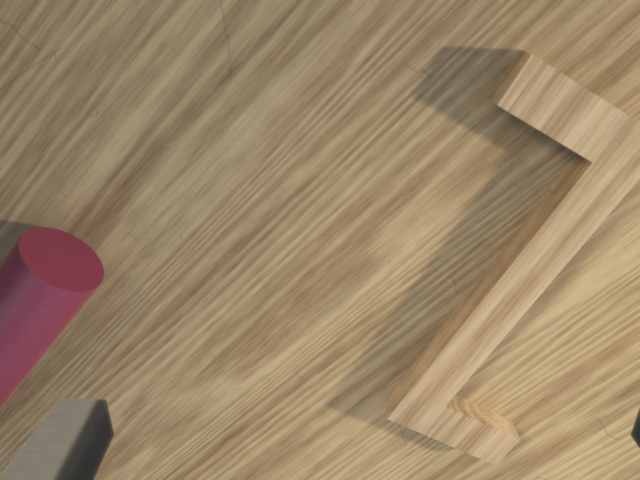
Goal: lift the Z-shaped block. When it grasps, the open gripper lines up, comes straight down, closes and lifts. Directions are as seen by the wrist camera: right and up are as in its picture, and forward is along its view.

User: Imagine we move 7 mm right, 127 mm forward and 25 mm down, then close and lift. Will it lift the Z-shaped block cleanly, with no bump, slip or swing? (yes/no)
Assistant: yes
